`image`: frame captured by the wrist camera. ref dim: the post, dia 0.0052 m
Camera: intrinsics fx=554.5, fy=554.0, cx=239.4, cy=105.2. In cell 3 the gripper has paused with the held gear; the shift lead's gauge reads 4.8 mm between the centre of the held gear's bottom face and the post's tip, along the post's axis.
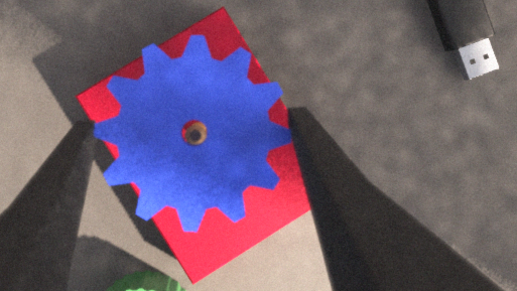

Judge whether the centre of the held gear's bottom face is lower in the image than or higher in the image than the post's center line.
higher
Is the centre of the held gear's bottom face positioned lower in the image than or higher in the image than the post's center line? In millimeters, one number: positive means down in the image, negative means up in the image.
-1.0
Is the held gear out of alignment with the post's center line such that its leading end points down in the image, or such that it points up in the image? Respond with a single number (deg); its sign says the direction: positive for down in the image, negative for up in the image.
0
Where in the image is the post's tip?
(195, 135)
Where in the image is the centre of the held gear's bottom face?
(194, 132)
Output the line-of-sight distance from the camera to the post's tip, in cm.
13.4 cm
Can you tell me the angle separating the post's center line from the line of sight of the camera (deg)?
2°
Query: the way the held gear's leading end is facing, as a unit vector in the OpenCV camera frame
[-0.06, 0.02, 1.00]
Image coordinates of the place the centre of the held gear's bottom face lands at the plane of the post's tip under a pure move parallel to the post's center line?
(195, 131)
